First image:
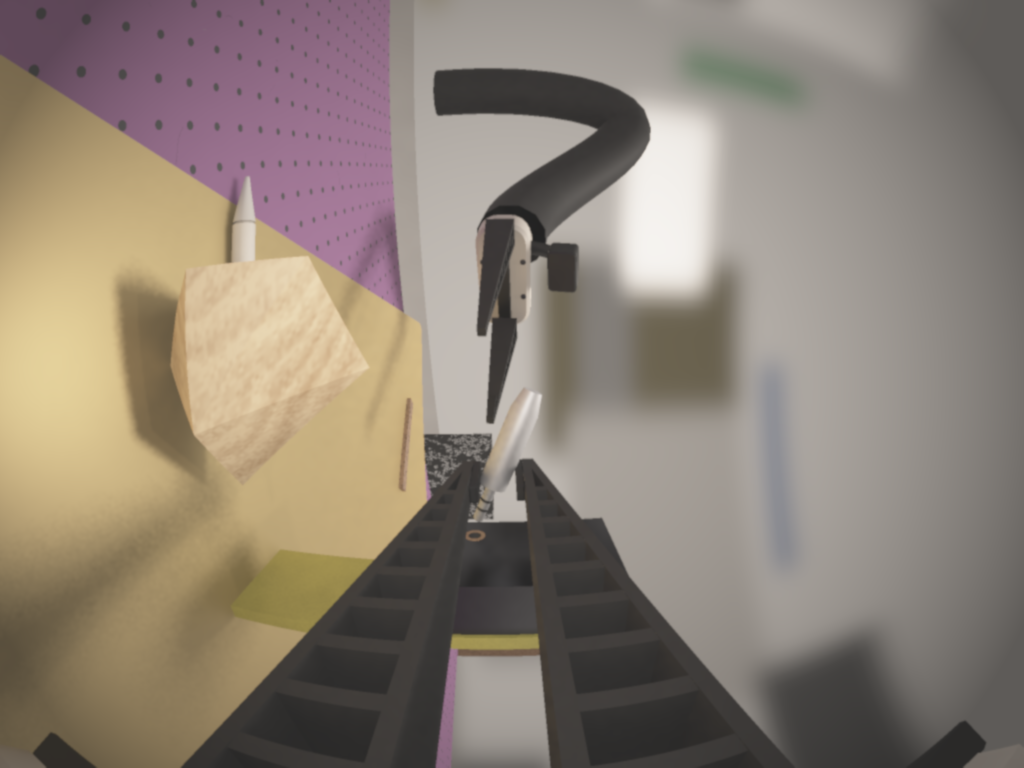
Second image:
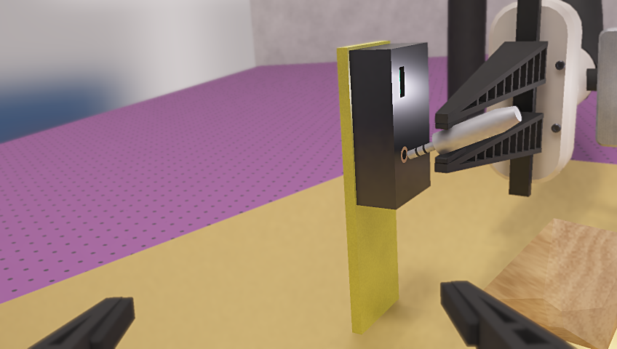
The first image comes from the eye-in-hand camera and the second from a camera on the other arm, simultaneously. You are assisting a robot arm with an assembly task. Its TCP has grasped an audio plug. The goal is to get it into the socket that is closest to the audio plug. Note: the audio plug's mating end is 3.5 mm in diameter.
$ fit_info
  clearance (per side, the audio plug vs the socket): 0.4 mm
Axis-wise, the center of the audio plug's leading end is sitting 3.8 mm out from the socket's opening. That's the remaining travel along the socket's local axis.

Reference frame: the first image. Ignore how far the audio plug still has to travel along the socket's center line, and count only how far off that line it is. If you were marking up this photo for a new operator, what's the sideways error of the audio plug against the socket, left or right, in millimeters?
Right, 1.2 mm
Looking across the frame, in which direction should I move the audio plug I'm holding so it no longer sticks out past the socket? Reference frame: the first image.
To the left.
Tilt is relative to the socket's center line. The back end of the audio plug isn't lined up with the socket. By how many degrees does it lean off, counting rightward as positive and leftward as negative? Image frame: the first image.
+22.9°
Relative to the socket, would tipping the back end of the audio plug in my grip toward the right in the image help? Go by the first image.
No
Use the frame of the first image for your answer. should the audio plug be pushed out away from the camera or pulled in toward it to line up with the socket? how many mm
pulled in toward the camera, 4.1 mm
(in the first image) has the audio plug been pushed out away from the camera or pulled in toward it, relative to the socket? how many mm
pushed out away from the camera, 4.1 mm
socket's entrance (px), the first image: x=474, y=535
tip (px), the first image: x=477, y=519
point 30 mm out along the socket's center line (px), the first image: x=470, y=450
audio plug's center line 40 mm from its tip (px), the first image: x=523, y=412
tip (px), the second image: x=408, y=155
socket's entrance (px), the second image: x=404, y=154
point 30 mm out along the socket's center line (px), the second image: x=474, y=159
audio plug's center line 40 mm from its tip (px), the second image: x=499, y=120
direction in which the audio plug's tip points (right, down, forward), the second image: [-0.75, 0.31, 0.59]
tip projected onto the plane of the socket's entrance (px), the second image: x=400, y=154
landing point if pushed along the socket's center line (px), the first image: x=478, y=529
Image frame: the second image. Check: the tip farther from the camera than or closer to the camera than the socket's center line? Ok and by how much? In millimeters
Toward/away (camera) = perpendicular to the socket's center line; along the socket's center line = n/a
closer, 4.3 mm
